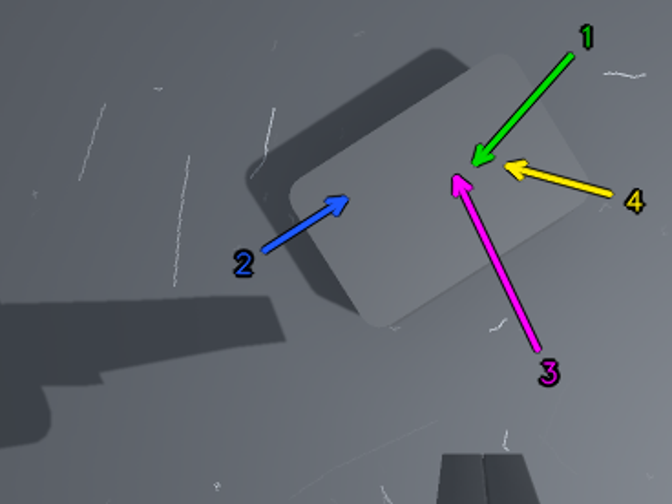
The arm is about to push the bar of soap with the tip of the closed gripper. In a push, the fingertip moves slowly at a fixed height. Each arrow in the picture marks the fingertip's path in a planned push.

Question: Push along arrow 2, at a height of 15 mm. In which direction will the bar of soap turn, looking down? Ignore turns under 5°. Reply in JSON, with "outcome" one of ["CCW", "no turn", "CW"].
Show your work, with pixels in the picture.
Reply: The push goes from (264, 250) to (344, 199).
In the picture, it goes mostly right.
The center of mass is at (439, 201).
The push's line passes above the center of mass.
Pushing right, above the center of mass, turns it clockwise.
Answer: {"outcome": "CW"}
